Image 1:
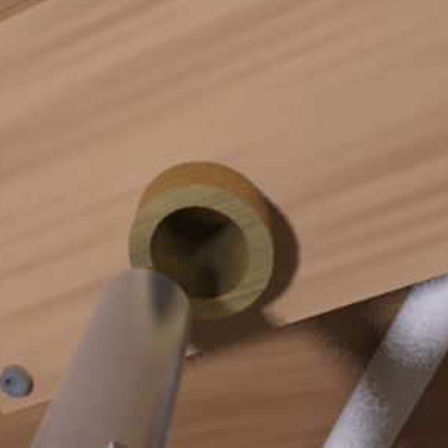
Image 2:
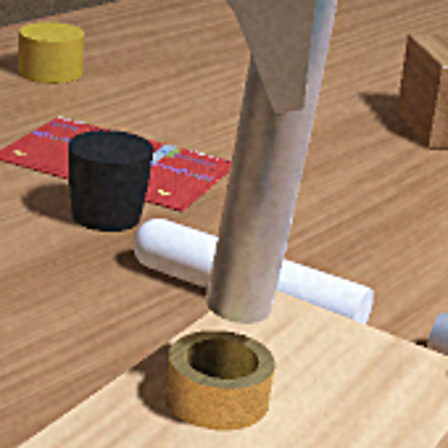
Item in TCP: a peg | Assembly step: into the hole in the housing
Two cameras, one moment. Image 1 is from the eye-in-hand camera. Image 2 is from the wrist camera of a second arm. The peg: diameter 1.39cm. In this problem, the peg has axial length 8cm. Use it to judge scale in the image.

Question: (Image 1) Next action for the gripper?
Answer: Swing the peg's rear end 5° away from the viewer, pivoting on its tip. Shift the peg 6.1 mm to the right and 7.9 mm toward the viewer. Then guide it straight in.
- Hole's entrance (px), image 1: x=199, y=253
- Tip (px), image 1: x=144, y=314
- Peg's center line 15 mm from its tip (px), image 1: x=128, y=365
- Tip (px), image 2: x=238, y=304
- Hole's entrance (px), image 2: x=222, y=358
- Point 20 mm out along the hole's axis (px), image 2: x=233, y=271
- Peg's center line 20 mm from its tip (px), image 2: x=256, y=220
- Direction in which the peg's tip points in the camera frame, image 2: [-0.09, 0.87, 0.48]
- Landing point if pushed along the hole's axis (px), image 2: x=234, y=334
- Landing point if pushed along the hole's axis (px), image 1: x=150, y=289
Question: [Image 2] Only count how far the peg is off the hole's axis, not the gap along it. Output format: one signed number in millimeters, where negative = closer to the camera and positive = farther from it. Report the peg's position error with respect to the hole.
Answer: 9.8
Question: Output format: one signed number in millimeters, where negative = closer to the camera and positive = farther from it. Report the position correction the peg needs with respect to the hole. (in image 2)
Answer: -9.8
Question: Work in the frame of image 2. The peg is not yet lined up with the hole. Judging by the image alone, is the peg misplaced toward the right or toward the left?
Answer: Toward the right
